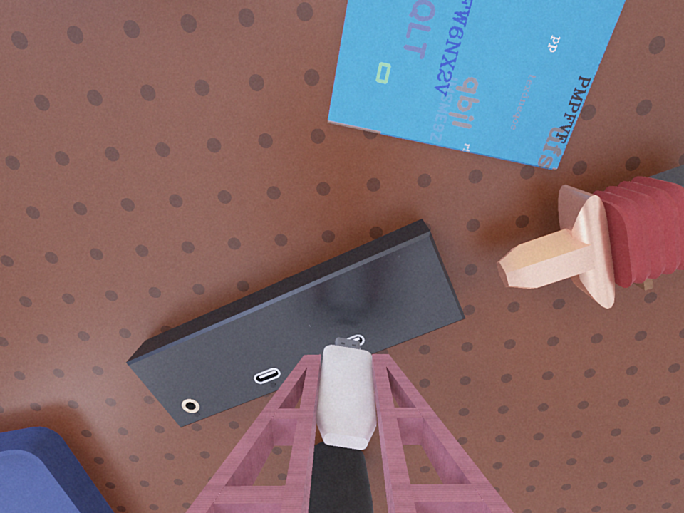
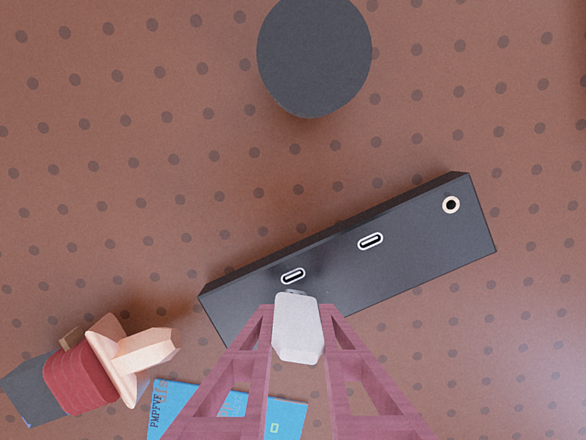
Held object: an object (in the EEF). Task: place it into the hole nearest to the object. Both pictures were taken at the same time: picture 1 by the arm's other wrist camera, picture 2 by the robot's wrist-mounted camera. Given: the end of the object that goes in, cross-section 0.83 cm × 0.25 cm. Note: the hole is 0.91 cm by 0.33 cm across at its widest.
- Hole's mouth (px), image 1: [350, 343]
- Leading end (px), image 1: [347, 341]
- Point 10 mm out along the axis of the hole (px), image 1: [350, 361]
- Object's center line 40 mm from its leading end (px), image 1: [345, 440]
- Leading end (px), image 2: [295, 292]
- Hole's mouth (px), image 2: [293, 276]
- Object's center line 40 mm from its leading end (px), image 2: [298, 356]
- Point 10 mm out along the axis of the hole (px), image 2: [293, 285]
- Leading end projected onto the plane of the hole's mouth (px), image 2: [295, 286]
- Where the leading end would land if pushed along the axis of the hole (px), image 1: [347, 331]
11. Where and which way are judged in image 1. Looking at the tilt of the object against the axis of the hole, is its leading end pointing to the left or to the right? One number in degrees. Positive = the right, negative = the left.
1
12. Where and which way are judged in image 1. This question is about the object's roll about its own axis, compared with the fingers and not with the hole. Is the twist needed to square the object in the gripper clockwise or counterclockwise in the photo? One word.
counterclockwise
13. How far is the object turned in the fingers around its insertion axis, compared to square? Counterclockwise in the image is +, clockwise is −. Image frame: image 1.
-11°
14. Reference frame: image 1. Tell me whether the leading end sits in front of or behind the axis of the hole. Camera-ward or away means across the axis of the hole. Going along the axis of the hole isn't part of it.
In front
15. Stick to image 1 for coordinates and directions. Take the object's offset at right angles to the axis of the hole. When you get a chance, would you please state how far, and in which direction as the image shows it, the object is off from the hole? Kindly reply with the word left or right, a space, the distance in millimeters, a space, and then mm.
left 1 mm
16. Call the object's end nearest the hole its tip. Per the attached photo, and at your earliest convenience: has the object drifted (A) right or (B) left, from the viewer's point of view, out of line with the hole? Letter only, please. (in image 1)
B
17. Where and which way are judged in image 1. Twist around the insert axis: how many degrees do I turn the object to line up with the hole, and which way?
36°, counterclockwise
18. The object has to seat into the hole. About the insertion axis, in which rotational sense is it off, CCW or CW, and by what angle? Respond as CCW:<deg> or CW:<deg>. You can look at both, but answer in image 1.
CW:36
